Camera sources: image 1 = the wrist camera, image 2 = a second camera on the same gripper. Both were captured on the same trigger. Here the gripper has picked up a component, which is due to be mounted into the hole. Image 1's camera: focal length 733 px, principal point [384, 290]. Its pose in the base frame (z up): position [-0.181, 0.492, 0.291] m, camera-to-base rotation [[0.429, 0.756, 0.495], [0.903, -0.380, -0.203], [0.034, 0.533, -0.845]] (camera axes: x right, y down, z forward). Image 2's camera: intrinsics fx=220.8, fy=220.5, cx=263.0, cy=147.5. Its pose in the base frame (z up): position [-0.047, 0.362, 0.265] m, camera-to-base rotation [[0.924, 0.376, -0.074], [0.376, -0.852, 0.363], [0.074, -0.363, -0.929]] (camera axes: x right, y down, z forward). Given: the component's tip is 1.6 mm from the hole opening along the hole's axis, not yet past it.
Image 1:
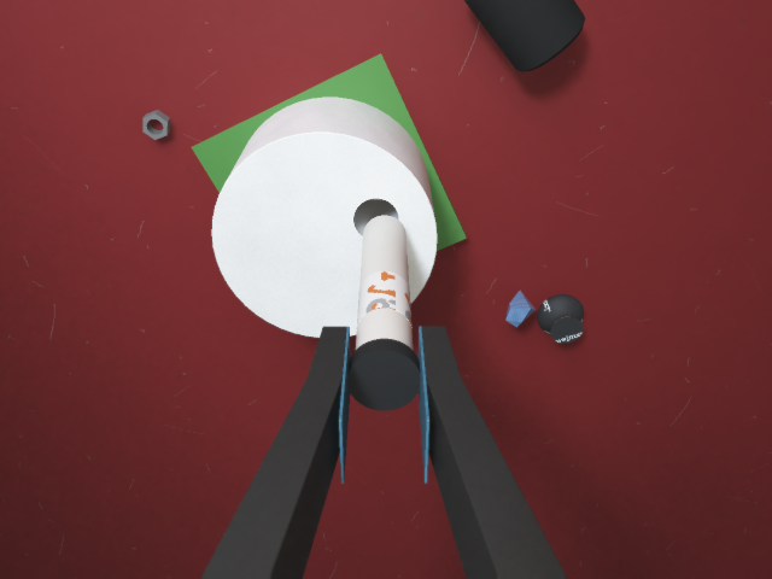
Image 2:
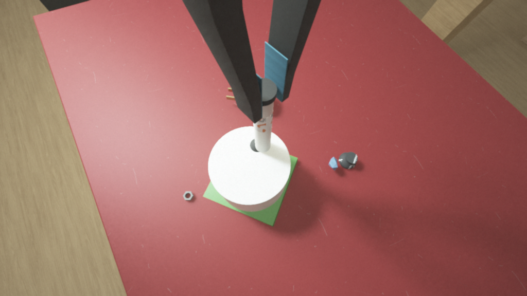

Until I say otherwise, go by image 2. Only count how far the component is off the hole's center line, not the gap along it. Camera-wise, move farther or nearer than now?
Farther
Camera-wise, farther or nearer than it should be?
Nearer
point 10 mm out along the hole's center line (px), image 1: [375, 230]
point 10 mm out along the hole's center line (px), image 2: [257, 140]
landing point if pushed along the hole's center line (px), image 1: [384, 232]
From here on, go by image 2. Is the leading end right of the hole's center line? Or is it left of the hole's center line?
right
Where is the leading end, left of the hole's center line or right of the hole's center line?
right
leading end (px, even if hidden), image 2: [262, 145]
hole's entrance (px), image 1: [376, 219]
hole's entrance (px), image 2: [257, 145]
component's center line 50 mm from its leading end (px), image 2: [262, 121]
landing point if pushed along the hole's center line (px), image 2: [262, 146]
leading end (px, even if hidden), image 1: [384, 234]
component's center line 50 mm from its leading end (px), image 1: [384, 301]
